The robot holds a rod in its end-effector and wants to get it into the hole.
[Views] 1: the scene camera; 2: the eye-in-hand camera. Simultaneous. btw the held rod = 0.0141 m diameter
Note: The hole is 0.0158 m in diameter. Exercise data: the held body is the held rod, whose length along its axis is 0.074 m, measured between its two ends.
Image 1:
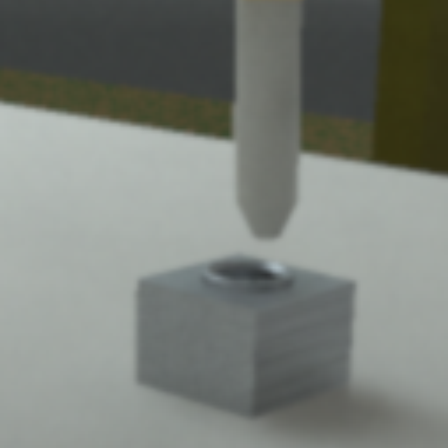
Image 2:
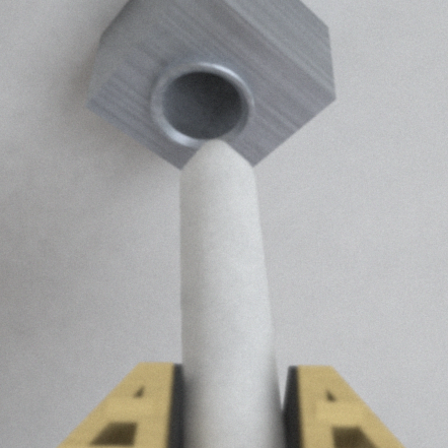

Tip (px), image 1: (266, 237)
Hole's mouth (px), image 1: (247, 270)
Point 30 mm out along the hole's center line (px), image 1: (253, 137)
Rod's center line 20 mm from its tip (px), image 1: (267, 148)
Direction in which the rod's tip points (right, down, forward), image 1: [0.00, 0.96, 0.27]
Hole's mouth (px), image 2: (201, 111)
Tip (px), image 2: (215, 152)
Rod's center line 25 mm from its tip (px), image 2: (221, 246)
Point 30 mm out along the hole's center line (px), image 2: (193, 224)
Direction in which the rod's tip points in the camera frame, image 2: [-0.06, -0.80, 0.60]
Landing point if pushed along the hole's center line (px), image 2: (216, 128)
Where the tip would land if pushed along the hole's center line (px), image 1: (265, 267)
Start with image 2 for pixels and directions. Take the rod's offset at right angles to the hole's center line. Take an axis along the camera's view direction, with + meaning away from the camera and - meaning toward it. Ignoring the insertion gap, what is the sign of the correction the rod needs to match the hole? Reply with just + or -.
-
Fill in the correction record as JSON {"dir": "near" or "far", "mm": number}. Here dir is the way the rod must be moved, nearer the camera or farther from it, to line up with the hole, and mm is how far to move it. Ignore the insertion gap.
{"dir": "near", "mm": 4}
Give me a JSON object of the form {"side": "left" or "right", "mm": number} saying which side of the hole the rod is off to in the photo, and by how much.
{"side": "right", "mm": 3}
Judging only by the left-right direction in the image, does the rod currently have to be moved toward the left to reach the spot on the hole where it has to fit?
Yes
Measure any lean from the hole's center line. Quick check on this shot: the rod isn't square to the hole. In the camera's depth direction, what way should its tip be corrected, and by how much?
Toward the camera, 2°
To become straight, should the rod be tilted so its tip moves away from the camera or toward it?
It should be tilted so its tip moves toward the camera.
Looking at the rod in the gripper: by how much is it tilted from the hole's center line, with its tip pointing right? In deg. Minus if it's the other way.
-4
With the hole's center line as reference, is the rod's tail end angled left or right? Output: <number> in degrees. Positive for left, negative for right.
-4
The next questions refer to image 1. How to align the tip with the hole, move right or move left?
Left
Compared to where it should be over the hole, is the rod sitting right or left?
right
